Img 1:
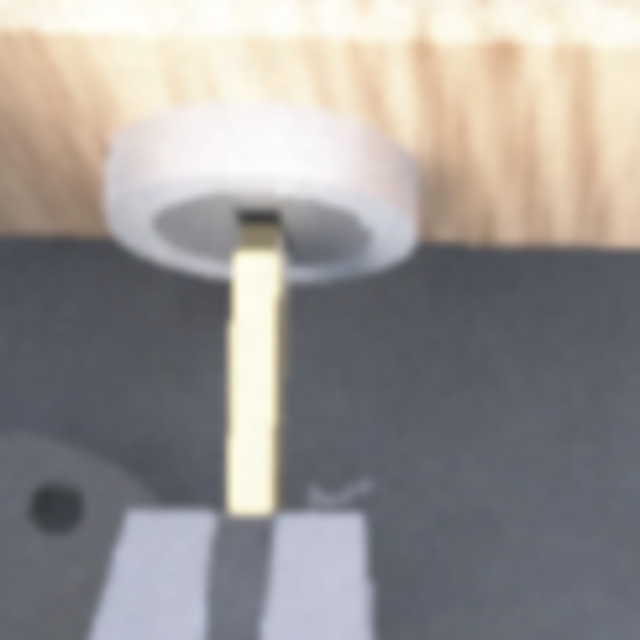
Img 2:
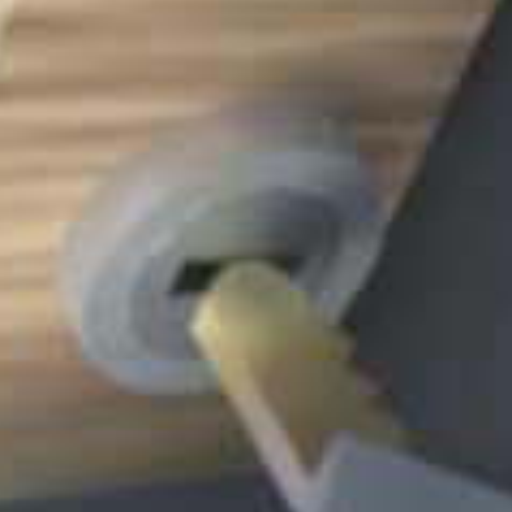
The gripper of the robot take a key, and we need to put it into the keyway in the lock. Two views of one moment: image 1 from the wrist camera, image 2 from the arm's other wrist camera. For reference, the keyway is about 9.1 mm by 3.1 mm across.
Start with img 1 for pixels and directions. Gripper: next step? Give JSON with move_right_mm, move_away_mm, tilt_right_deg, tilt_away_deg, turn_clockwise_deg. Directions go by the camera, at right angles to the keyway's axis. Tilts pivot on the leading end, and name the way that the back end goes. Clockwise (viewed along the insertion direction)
{"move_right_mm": 0.0, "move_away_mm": 0.0, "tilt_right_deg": 0, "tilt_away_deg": 0, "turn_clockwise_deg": 0}
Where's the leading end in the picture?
(263, 233)
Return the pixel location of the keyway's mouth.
(263, 231)
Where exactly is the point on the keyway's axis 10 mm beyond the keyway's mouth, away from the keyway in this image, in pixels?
(260, 378)
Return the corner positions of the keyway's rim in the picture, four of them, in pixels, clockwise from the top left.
(231, 205), (280, 206), (293, 255), (247, 254)
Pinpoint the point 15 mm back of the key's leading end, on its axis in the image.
(258, 454)
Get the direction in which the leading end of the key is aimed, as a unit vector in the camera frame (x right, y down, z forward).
[0.00, -0.99, 0.12]
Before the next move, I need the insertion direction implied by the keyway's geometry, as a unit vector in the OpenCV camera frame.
[0.00, -0.99, 0.12]
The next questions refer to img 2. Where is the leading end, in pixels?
(238, 275)
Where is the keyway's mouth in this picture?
(238, 274)
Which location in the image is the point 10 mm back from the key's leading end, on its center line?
(305, 388)
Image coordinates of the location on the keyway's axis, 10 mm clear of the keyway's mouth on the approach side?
(305, 386)
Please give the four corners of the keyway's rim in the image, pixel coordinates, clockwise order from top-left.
(182, 258), (309, 251), (291, 288), (165, 297)
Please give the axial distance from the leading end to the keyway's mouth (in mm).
0.2
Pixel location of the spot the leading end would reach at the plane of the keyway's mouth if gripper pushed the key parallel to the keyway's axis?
(237, 274)
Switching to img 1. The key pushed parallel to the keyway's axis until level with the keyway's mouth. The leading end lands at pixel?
(263, 230)
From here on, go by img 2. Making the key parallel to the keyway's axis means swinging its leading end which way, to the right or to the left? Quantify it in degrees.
0°
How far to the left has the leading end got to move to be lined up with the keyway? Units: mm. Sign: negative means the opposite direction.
0.0
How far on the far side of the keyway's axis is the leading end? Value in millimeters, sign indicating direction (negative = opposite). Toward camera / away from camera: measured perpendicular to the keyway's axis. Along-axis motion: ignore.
0.0
